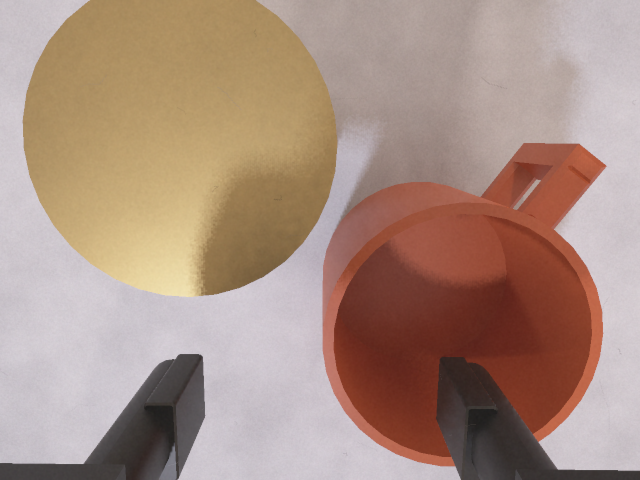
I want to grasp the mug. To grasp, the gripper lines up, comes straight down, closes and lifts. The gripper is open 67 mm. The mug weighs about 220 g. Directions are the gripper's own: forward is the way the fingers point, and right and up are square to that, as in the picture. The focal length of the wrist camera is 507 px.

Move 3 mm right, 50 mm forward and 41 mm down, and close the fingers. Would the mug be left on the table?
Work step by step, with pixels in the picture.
Open fingertips: [243, 421] and [410, 423]
Their height above the table: 45 mm
Way in: a finger hits the mug at [431, 455].
Answer: Yes.
